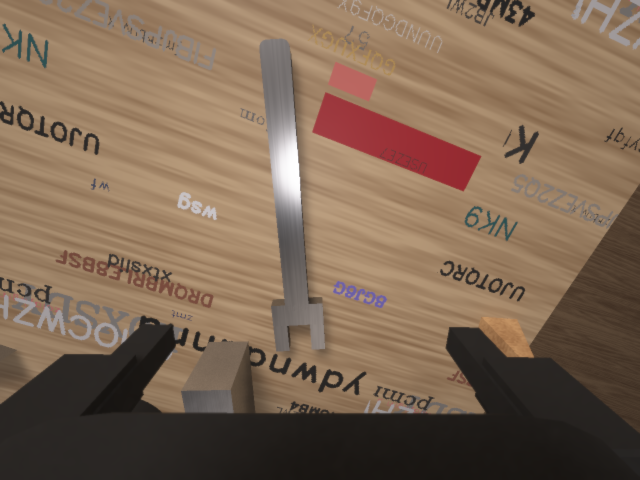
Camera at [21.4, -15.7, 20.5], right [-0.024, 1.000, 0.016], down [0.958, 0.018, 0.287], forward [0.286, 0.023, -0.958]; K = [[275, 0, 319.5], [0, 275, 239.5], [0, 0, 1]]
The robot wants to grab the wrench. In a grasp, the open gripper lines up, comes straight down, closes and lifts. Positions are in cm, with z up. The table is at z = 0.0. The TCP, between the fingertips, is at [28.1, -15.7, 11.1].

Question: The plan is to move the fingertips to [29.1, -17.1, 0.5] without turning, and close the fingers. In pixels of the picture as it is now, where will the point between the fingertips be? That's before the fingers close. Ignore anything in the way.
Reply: [295, 260]

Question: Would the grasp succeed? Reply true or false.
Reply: true

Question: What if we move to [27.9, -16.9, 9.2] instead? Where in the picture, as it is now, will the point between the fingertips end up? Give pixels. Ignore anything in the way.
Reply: [286, 304]

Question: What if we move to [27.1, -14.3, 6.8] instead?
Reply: [340, 268]
